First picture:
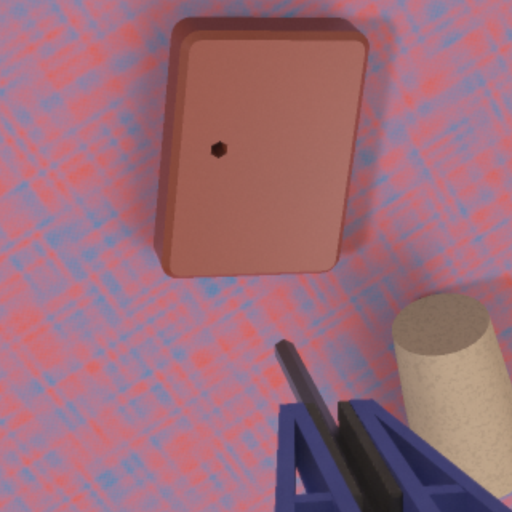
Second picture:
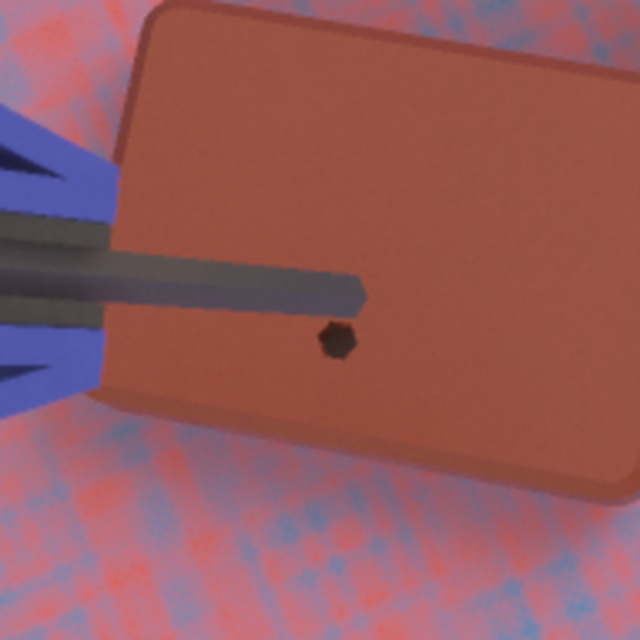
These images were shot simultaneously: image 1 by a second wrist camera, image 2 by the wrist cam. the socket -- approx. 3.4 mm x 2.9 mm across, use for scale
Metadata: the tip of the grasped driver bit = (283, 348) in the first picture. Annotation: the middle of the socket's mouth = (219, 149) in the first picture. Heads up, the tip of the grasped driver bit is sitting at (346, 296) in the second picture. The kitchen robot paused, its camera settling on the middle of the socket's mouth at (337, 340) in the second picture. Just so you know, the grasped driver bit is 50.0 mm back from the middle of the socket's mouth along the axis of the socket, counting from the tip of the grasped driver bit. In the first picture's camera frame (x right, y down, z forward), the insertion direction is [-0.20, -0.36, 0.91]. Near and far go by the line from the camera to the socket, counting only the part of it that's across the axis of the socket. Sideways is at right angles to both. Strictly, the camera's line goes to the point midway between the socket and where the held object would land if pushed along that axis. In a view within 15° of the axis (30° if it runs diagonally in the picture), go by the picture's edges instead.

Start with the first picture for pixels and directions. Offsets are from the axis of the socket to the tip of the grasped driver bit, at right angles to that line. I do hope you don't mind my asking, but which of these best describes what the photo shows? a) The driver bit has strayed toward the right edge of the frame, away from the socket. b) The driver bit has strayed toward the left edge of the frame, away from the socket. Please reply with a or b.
b

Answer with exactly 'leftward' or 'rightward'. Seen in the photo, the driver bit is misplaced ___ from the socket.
leftward

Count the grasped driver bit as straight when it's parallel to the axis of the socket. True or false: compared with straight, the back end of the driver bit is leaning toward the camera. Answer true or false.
true

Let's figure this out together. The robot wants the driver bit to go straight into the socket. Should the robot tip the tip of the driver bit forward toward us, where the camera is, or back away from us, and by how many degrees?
Forward toward us, 18 degrees.

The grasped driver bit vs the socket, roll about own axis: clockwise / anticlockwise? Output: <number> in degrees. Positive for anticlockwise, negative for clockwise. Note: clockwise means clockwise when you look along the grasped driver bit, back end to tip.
+5

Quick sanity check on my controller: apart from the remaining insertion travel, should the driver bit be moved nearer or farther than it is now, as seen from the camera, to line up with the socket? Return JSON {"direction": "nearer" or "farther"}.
{"direction": "nearer"}

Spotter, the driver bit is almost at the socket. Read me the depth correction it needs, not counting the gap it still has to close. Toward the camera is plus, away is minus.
+5.9 mm
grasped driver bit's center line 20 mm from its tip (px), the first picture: (308, 397)
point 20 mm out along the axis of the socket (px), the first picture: (249, 200)
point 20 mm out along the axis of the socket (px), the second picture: (298, 303)
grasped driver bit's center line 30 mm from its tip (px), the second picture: (102, 275)
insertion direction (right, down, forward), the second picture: [0.14, 0.21, 0.97]
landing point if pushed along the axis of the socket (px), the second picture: (435, 390)
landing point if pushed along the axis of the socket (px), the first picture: (201, 193)

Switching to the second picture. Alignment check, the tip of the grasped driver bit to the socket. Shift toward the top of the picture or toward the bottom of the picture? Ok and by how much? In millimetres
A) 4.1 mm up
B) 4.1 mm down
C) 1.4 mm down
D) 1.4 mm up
A

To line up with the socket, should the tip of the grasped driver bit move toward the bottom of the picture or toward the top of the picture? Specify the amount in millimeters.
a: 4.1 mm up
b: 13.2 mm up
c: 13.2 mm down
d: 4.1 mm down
a
